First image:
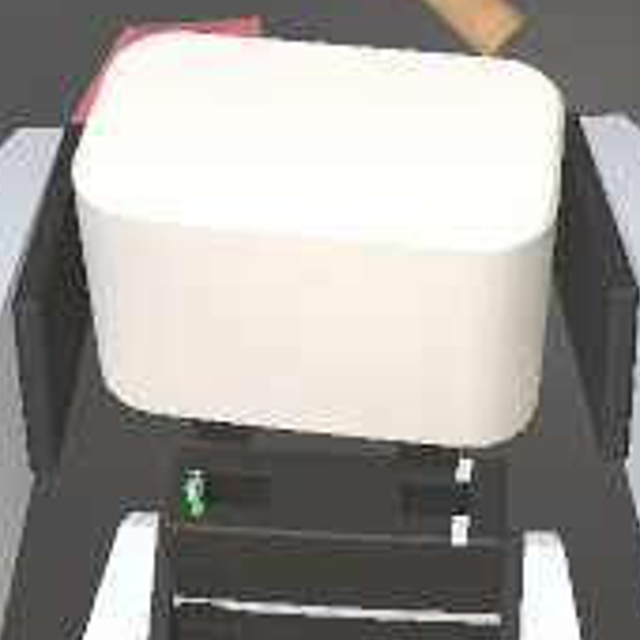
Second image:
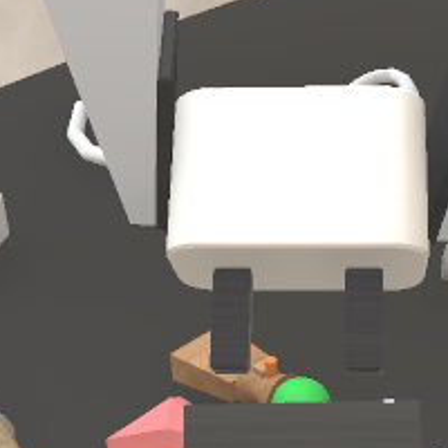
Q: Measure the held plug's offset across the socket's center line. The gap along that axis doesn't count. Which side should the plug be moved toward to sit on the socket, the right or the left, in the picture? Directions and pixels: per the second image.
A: right
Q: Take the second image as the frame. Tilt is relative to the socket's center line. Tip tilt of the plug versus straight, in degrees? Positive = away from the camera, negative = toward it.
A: +5.3°
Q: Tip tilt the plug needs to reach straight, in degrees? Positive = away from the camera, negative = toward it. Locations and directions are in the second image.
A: -5.3°
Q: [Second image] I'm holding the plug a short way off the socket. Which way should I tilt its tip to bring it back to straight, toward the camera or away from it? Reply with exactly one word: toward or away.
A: toward
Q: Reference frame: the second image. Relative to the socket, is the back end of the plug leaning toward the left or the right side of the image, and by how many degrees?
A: Toward the right side, 2.3 degrees
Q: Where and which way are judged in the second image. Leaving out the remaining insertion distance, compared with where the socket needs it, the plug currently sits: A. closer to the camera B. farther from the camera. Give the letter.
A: B
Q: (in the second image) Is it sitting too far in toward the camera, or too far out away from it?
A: Too far out away from it
